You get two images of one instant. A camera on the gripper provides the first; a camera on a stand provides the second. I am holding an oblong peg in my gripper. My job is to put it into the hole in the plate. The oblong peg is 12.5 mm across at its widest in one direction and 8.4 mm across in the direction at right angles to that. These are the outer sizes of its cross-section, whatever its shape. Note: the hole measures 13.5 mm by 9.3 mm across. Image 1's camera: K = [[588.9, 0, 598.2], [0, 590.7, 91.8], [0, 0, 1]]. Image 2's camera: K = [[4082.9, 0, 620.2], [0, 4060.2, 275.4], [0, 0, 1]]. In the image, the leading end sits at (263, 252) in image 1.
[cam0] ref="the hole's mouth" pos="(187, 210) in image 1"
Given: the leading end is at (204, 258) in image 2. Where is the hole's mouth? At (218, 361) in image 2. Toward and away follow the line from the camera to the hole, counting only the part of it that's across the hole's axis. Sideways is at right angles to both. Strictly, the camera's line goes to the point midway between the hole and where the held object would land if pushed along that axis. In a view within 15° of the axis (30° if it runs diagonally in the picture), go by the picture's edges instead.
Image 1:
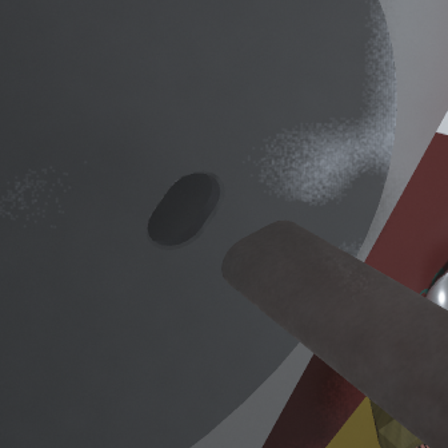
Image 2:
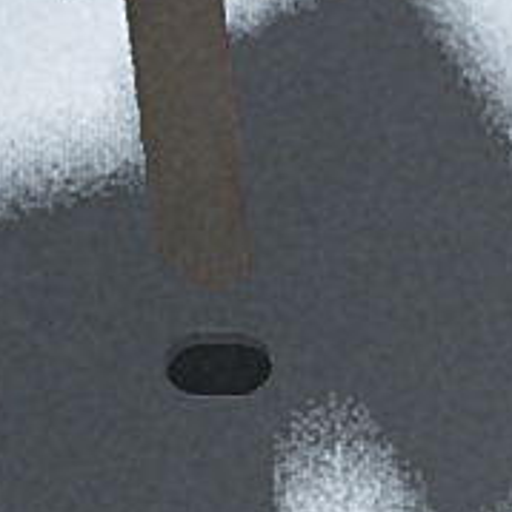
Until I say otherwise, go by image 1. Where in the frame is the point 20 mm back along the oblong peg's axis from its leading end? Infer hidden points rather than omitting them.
(328, 296)
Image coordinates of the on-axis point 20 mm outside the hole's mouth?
(254, 248)
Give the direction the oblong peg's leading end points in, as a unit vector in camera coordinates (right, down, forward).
[-0.79, -0.14, 0.60]
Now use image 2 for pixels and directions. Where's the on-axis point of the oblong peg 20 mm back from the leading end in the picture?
(190, 141)
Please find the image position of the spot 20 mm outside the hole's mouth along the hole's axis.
(204, 273)
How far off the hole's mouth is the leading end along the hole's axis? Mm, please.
22.9 mm
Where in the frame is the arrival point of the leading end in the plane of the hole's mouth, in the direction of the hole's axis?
(219, 359)
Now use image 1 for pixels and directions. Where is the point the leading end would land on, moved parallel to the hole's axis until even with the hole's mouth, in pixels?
(186, 208)
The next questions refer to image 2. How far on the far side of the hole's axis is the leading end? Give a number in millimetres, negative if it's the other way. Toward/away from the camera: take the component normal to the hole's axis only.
0.3
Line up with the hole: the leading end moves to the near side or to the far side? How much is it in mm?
0.3 mm to the near side
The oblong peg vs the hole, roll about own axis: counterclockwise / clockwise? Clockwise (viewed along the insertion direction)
clockwise
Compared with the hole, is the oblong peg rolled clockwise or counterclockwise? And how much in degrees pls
37 degrees clockwise
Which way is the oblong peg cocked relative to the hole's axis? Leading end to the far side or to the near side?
near side
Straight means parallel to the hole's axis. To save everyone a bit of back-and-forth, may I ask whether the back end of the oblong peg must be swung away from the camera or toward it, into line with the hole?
Toward
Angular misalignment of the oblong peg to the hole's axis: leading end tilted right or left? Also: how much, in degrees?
1 degree left
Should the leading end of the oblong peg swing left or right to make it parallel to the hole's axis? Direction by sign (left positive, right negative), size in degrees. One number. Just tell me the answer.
-1
